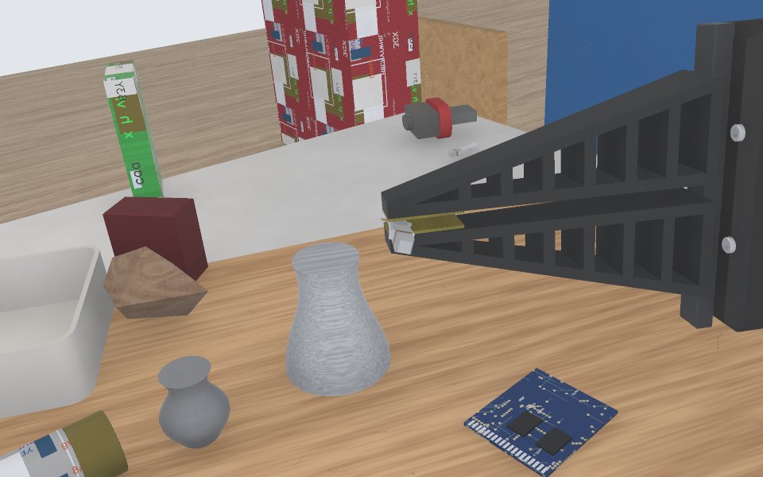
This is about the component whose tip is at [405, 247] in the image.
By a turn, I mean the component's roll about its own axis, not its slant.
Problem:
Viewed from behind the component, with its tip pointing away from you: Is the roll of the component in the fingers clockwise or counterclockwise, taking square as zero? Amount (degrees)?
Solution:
Counterclockwise, 17°

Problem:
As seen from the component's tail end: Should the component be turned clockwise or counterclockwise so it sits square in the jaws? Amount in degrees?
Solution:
Clockwise, 17°

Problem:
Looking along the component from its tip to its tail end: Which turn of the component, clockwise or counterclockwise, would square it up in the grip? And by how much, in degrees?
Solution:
Counterclockwise, 17°
